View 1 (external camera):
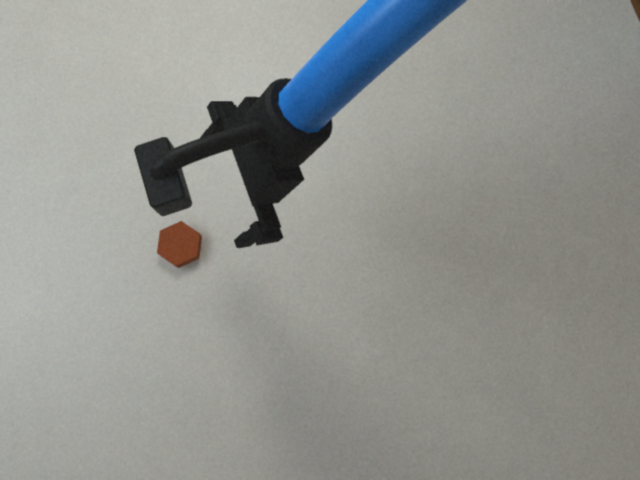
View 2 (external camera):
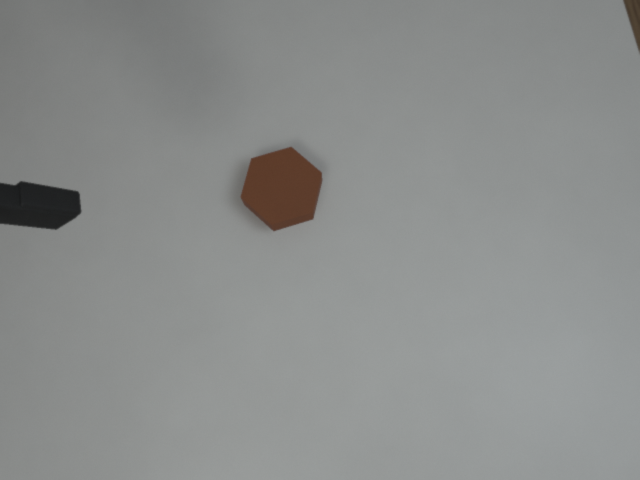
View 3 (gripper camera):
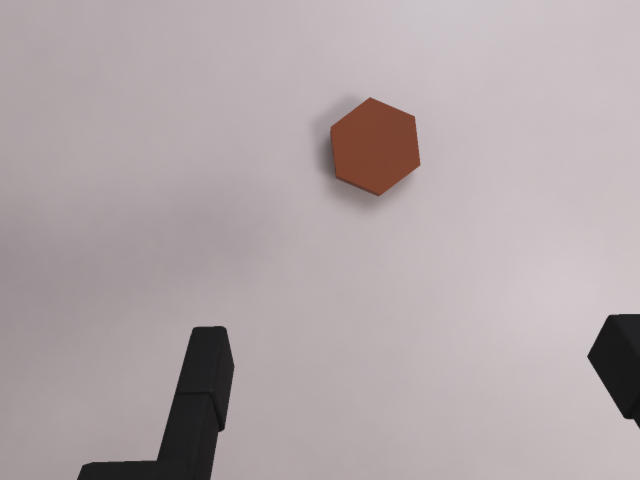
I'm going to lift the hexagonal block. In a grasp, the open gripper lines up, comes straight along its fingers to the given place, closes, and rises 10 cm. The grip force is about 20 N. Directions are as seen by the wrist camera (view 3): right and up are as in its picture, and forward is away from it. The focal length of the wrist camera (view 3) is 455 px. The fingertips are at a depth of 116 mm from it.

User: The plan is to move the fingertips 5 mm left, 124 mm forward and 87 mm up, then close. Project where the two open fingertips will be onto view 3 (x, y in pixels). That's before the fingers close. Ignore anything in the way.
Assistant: (267, 126) and (443, 121)

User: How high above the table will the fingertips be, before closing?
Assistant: 12 mm

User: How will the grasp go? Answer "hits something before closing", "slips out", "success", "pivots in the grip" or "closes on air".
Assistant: success
